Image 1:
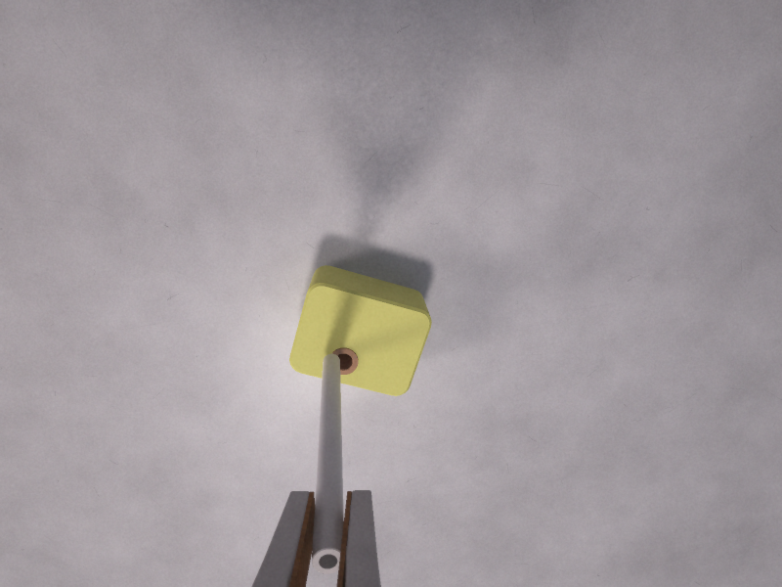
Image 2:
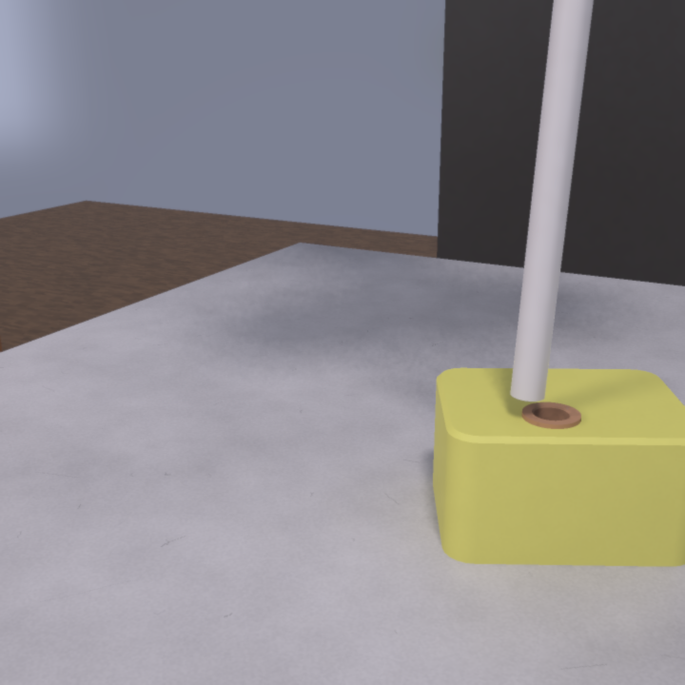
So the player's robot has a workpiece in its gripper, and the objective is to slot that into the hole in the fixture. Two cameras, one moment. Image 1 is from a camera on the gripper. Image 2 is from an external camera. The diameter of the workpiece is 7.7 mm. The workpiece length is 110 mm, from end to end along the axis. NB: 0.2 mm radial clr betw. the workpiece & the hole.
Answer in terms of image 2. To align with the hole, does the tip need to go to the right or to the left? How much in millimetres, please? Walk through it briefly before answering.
Tip at (527, 395), hole at (551, 413)
Gap along the axis ≈ 4.0 mm
Pushed straight in, it lands at (526, 411)
Its miss has a component of 25.3 px to the left
Scale that way ≈ 4.5 px/mm
Offset = 25.3 / 4.5 = 5.6 mm
Answer: 5.6 mm right
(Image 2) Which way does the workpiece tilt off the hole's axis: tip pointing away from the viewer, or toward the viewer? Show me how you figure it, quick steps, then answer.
Tip at (527, 395)
50 mm back along its center line: (553, 172)
If it were straight, that would be at (543, 172)
The difference has a component of 1.2 px away from the viewer
At about 0.64 px/mm, that's 1.2 / 0.64 = 1.9 mm
Its back end leans asin(1.9 / 50) = 2° that way, so its tip points toward the viewer
Answer: Toward
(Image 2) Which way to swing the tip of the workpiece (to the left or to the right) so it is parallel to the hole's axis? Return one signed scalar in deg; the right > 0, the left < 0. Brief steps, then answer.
Tip at (527, 395)
50 mm back along its center line: (553, 172)
If it were straight, that would be at (543, 172)
The difference has a component of 10.2 px to the right
At about 4.89 px/mm, that's 10.2 / 4.89 = 2.1 mm
Its back end leans asin(2.1 / 50) = 2° that way, so its tip points to the left
Answer: 2
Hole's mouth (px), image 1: (343, 361)
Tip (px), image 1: (331, 361)
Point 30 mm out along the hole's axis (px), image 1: (340, 395)
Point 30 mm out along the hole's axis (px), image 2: (561, 285)
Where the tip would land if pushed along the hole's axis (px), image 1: (332, 357)
